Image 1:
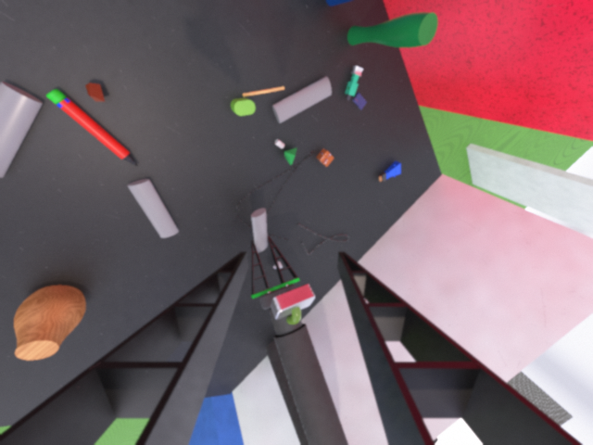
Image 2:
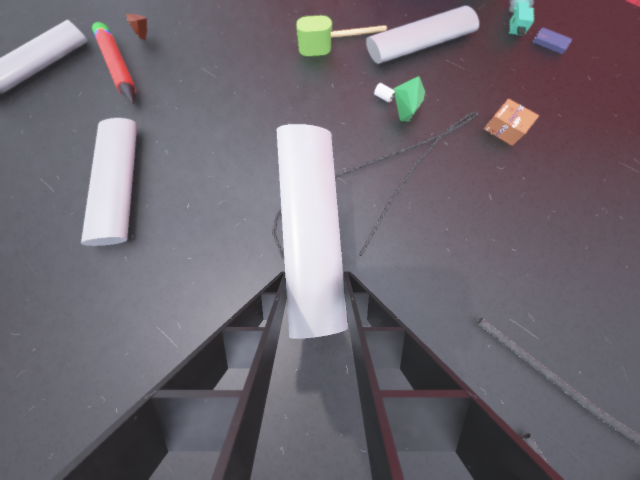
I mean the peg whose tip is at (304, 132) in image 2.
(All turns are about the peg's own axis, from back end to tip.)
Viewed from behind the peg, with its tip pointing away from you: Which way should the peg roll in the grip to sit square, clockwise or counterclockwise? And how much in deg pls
counterclockwise, 19°
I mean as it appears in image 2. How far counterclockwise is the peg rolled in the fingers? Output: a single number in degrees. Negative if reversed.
-19
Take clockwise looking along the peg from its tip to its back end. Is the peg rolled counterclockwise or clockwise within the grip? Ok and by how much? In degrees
counterclockwise, 19°
